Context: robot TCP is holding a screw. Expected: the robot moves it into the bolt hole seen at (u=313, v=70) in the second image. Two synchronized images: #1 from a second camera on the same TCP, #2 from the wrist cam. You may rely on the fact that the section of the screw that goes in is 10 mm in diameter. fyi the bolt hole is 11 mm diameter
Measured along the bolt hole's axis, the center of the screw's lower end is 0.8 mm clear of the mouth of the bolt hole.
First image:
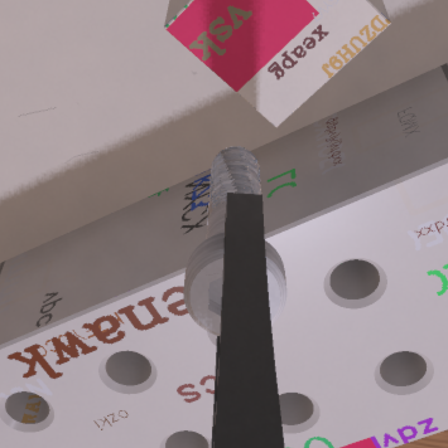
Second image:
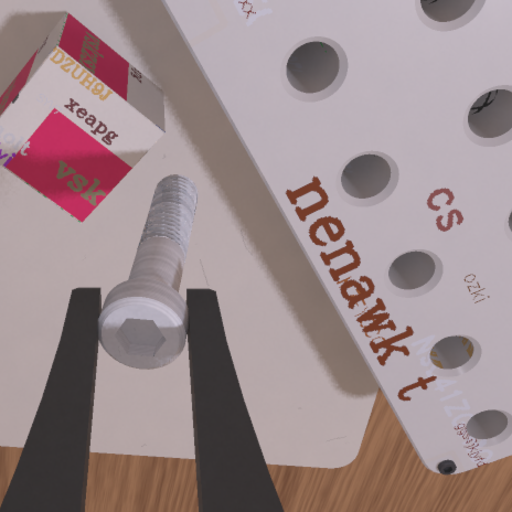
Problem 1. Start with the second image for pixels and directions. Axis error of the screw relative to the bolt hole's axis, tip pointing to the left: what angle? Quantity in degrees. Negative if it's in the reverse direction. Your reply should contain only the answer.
-8.0

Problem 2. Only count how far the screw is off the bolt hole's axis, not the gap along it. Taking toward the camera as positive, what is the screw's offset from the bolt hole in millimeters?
-19.1 mm

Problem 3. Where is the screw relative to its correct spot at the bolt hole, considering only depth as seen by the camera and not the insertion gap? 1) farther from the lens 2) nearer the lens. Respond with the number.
1

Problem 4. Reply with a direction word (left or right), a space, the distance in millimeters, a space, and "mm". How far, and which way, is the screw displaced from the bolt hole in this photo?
left 34.3 mm
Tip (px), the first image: (235, 168)
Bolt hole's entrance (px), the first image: (355, 283)
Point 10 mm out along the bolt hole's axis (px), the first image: (360, 311)
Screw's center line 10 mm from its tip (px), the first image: (235, 186)
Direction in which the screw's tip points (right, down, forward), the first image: [0.02, -0.42, 0.91]
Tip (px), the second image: (176, 193)
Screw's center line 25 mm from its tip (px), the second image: (162, 250)
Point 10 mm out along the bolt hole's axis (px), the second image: (322, 87)
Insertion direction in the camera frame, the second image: [0.03, -0.55, 0.83]
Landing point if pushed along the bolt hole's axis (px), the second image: (176, 191)
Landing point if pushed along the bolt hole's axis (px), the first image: (235, 166)

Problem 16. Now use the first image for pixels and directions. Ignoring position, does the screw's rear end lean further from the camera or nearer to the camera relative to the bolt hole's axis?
Nearer

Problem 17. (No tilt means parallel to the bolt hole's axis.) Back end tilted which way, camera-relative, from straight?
Toward the camera.
